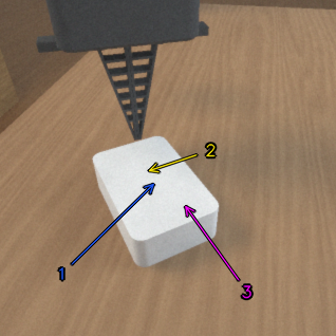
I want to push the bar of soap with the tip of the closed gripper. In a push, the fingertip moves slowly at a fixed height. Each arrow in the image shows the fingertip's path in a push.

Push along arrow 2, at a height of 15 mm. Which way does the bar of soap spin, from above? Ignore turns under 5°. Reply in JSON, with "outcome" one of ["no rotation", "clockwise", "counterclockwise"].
{"outcome": "counterclockwise"}
